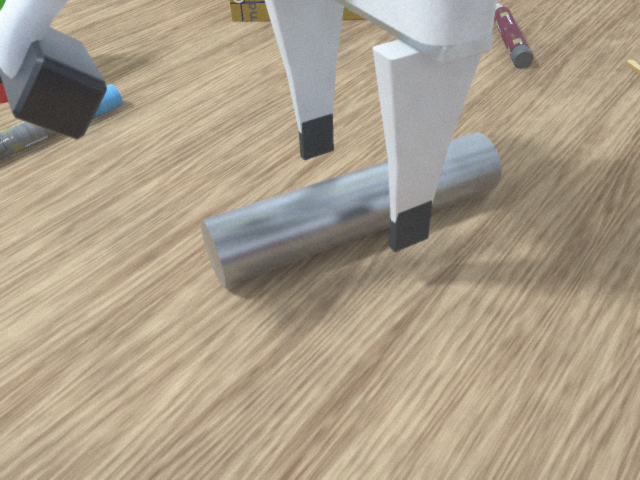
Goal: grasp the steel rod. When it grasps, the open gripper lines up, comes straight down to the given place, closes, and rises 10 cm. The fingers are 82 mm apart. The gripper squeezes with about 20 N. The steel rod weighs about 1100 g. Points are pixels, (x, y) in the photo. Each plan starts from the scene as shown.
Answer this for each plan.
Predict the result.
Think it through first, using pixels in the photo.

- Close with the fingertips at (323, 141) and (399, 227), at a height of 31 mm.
Way in: clear.
The fingers overlap it by 2 mm from their tips.
They meet a corner or a slope.
That's too steep for friction to hold.
Answer: It slips out of the fingers as they lift.

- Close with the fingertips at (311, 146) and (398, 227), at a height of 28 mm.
Way in: clear.
The fingers overlap it by 6 mm from their tips.
They meet a corner or a slope.
That's too steep for friction to hold.
Answer: It slips out of the fingers as they lift.

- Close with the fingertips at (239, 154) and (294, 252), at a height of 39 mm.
Way in: clear.
Between the pads: nothing. They close 5 mm short of it.
Answer: The fingers miss it, and close on air.

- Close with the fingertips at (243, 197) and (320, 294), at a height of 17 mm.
Way in: clear.
The fingers overlap it by 16 mm from their tips.
Width at the pads: 33 mm
Once gripped, the pads press on it about 5° from head-on.
Weight: about 1100 g
Center of mass: (357, 204), 48 mm horizontally from the middle of where it's gripped
That's more twist than the pads can resist.
Answer: It swings in the fingers, since they grip too far from its center of mass.

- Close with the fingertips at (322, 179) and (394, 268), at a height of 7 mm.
Way in: clear.
The fingers overlap it by 27 mm from their tips.
Width at the pads: 33 mm
Once gripped, the pads press on it head-on.
Weight: about 1100 g
Center of mass: (357, 204), 2 mm horizontally from the middle of where it's gripped
The pads can hold that.
Answer: It's held firmly, and lifts cleanly.
